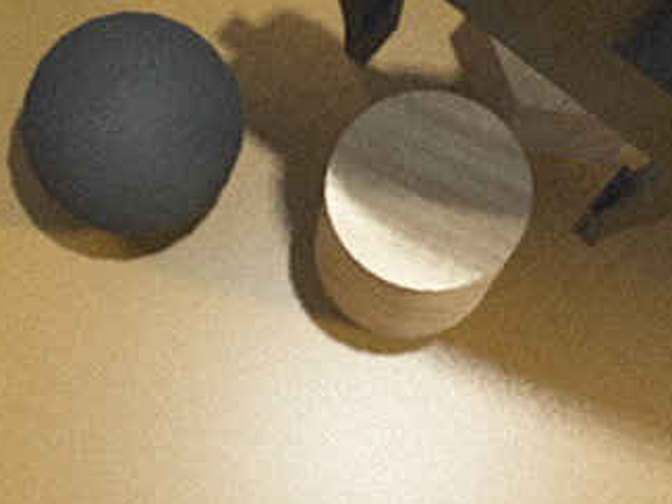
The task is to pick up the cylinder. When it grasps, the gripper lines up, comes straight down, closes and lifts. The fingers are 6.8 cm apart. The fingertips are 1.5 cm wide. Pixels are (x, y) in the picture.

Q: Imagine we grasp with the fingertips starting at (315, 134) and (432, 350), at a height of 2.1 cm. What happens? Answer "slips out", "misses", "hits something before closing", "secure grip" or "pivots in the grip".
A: secure grip
